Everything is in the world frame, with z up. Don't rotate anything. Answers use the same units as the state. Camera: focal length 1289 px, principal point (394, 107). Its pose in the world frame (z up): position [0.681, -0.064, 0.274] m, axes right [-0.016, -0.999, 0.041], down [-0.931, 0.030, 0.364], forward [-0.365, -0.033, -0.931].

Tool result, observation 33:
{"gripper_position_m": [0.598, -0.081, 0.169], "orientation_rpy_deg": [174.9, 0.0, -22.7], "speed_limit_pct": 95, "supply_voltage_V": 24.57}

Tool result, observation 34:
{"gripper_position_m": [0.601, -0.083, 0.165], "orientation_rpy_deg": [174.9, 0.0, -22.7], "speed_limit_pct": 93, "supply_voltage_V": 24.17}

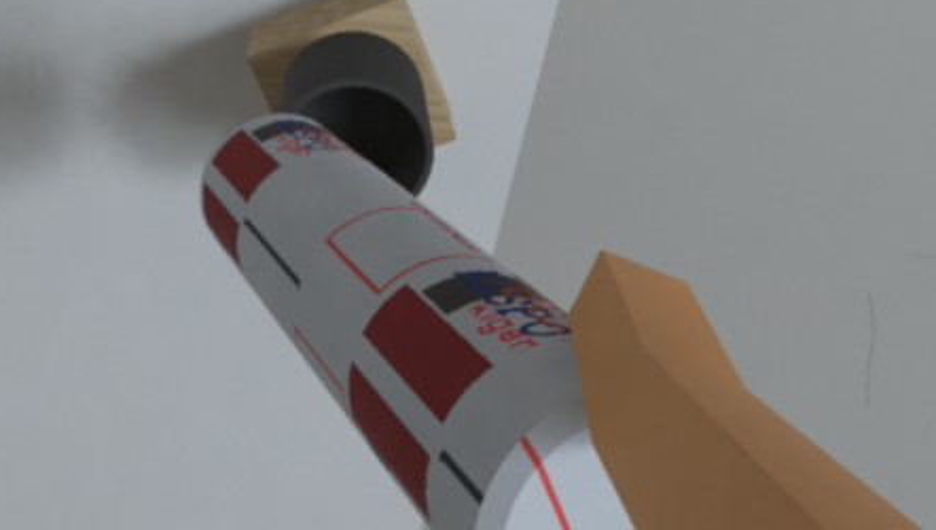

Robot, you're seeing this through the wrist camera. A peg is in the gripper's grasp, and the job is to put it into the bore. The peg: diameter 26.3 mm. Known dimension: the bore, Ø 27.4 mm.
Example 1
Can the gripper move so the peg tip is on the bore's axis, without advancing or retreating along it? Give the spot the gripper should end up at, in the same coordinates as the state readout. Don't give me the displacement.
[0.596, -0.097, 0.165]
